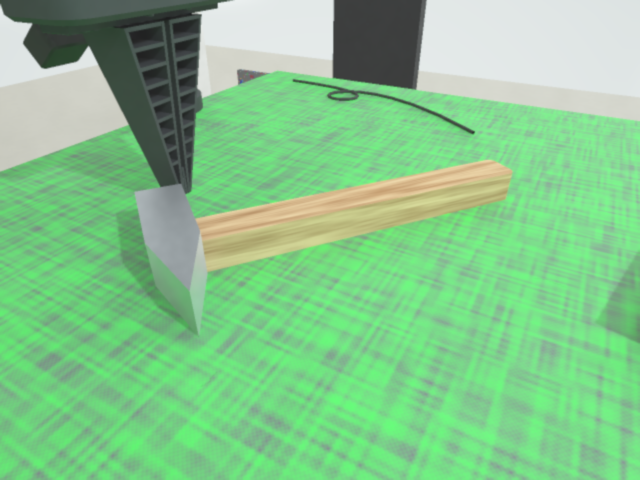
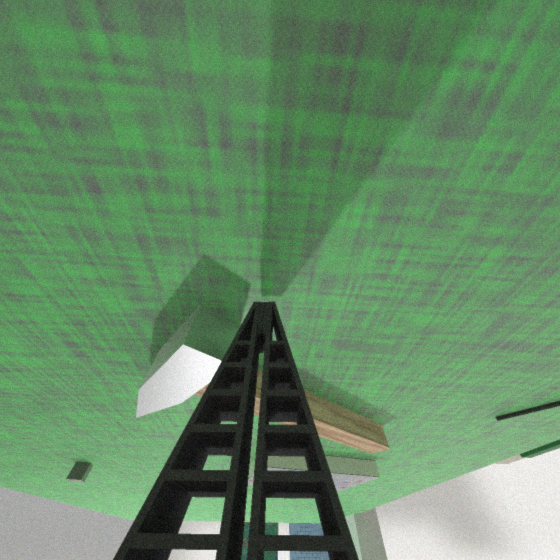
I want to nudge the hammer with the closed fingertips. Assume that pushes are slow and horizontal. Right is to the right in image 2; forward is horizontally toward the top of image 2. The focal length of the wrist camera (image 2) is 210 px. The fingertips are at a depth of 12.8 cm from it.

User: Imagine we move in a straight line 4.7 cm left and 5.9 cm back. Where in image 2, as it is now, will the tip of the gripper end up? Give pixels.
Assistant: [208, 364]

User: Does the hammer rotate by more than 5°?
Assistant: No

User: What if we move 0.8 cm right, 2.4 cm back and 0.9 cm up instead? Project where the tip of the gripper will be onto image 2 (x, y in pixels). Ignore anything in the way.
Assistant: [278, 348]

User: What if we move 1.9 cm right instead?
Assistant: [297, 312]

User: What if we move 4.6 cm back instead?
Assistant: [267, 354]
